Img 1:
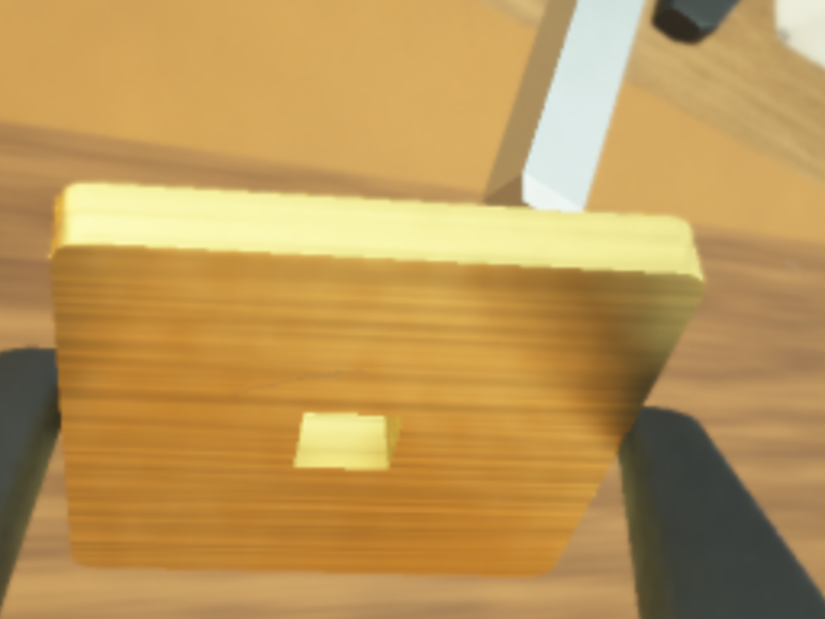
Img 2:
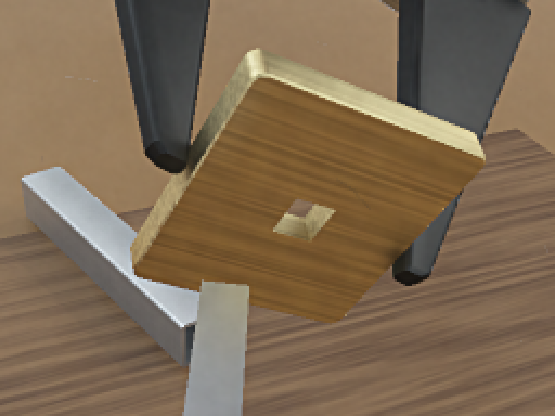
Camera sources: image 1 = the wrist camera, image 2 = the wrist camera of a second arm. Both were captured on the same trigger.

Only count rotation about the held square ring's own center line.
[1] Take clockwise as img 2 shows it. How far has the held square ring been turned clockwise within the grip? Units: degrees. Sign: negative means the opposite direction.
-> -4
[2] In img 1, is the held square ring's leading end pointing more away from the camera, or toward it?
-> Away
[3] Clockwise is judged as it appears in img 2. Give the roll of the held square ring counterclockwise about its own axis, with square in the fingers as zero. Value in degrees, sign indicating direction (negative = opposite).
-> +4
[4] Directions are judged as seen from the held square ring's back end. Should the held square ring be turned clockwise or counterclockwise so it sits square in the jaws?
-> Counterclockwise
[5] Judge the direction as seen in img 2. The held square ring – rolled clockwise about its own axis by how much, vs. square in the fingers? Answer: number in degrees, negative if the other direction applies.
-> -4
